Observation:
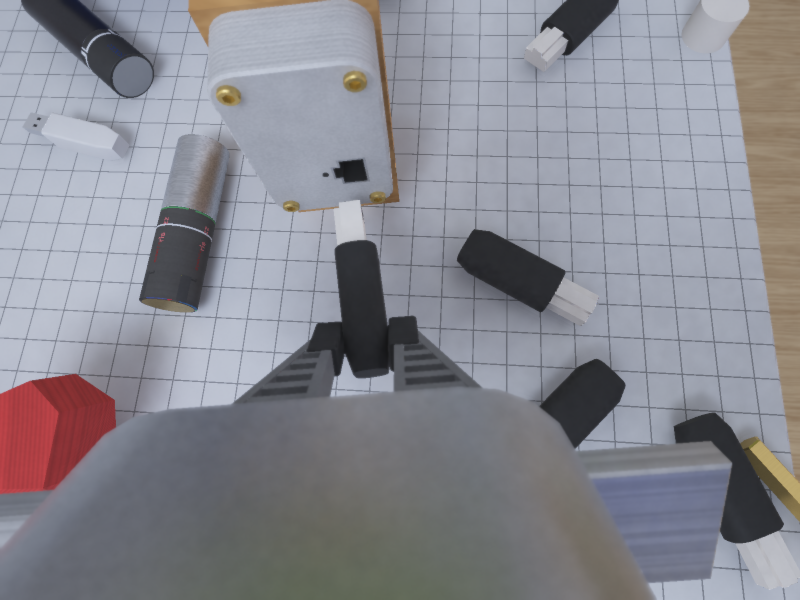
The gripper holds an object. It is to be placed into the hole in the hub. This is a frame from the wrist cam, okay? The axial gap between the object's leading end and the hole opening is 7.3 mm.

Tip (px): (351, 209)
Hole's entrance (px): (353, 171)
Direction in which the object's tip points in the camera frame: [-0.14, -0.94, 0.30]
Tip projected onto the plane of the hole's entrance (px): (350, 189)
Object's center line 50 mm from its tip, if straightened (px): (361, 363)
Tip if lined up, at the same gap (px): (355, 192)
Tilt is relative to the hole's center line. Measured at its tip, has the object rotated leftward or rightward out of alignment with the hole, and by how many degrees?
Leftward, 3°
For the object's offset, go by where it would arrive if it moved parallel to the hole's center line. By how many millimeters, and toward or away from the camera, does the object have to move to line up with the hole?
11 mm toward the camera.
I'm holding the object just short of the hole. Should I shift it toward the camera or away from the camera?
I should shift it toward the camera.
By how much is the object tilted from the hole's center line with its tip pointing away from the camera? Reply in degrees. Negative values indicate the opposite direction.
1
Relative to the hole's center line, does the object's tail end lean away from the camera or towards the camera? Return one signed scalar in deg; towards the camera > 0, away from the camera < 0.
1
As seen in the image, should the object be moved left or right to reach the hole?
Right
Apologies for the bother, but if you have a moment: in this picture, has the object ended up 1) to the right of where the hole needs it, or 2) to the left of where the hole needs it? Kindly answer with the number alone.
2
